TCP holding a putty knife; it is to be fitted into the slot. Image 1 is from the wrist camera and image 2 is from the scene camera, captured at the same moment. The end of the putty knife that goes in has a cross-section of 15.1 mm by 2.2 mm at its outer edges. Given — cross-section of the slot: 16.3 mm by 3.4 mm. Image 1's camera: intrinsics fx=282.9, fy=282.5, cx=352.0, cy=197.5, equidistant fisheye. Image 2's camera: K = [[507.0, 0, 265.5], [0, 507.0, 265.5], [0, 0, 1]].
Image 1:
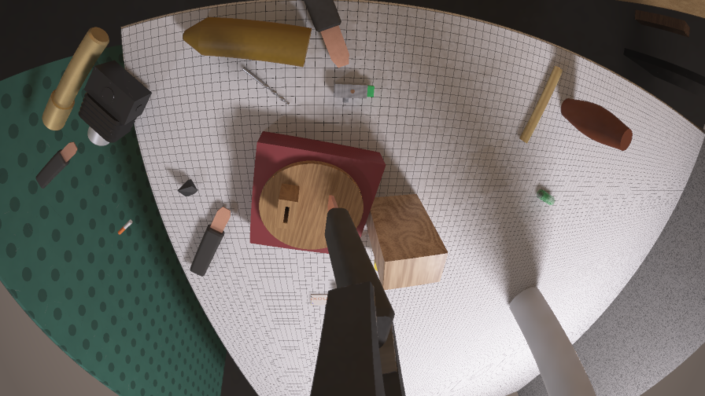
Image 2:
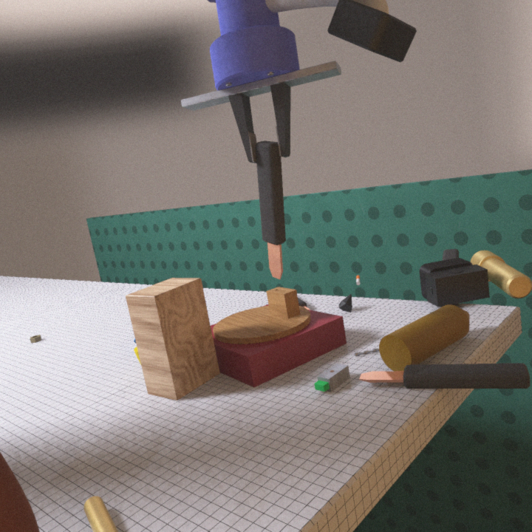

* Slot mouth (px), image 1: (286, 215)
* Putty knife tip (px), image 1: (329, 201)
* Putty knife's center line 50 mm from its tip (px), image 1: (340, 237)
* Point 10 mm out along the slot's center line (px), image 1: (285, 222)
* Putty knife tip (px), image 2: (276, 277)
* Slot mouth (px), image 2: (281, 290)
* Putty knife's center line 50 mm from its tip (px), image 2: (272, 223)
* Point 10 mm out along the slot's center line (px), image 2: (279, 280)
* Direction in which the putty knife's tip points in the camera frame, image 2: [0.07, 0.92, 0.38]
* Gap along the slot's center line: 23 mm
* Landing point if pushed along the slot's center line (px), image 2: (280, 302)
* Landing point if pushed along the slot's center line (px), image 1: (327, 184)
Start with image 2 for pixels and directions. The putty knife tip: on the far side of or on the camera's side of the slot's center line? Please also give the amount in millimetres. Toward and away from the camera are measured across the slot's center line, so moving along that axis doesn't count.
Camera's side, 44 mm
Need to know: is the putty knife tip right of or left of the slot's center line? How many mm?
Left, 2 mm
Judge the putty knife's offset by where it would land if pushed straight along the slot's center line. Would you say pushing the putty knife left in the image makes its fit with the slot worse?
Yes
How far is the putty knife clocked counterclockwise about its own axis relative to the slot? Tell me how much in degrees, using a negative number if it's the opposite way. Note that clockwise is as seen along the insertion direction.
4.0
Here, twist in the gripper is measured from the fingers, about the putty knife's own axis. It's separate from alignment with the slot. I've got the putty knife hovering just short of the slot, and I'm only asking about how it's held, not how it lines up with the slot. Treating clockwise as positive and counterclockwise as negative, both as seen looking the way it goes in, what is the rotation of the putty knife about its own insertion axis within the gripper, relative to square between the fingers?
32.1°
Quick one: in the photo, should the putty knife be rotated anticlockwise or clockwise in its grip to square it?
It should be rotated anticlockwise in its grip.
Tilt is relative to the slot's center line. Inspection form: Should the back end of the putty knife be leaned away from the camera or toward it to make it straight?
The back end should be leaned 11.0° away from the camera.
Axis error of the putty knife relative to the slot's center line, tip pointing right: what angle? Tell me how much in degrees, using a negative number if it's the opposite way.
-5.2
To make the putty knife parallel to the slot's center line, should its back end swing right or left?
Left
